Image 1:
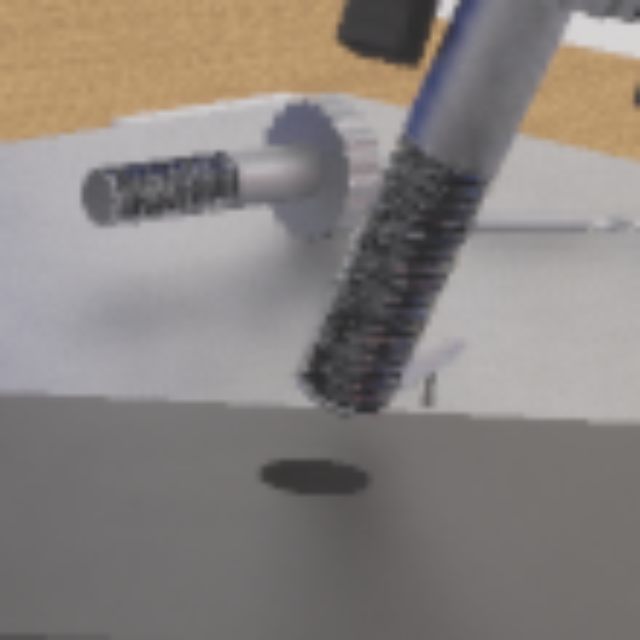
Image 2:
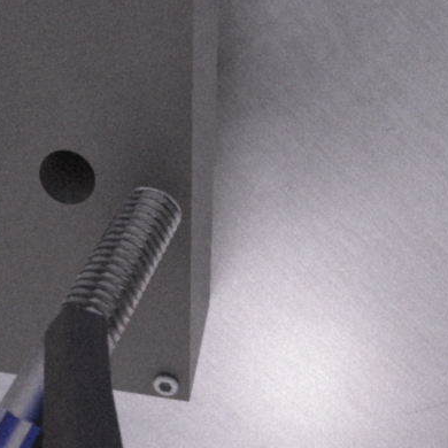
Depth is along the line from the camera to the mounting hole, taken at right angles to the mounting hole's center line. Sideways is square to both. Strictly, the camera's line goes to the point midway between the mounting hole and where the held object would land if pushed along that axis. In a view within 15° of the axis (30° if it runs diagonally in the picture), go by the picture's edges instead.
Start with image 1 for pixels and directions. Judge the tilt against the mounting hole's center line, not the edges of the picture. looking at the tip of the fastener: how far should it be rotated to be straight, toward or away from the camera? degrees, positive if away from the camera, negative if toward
-10.7°
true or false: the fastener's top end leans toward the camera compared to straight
true
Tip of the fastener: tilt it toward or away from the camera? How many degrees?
Toward, 10.7°
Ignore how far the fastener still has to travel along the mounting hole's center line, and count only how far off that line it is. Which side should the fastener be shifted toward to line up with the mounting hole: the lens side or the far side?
the lens side
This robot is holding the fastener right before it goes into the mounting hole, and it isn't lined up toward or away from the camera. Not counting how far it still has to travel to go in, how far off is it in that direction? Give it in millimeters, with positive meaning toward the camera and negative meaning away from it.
-19 mm
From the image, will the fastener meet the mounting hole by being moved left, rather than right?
Yes
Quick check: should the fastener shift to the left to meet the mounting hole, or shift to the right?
It should shift to the left.
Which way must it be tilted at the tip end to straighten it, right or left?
right
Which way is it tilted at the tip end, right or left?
left
